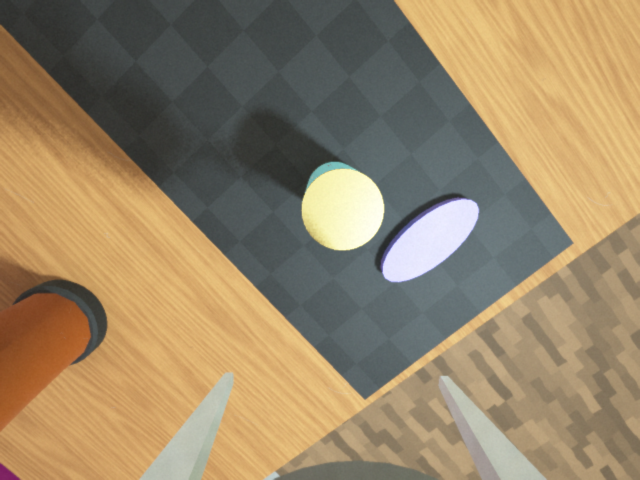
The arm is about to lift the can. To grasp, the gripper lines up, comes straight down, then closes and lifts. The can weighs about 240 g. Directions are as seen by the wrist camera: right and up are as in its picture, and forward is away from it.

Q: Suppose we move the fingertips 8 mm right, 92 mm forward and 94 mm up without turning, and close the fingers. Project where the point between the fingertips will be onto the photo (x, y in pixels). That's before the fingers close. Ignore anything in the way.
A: (342, 195)

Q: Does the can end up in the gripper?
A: Yes.

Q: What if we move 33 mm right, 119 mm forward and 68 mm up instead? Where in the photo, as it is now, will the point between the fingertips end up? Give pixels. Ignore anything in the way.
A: (372, 234)

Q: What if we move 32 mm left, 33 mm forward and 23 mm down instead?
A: (274, 398)

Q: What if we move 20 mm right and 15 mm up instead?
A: (379, 345)

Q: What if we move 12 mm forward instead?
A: (335, 370)
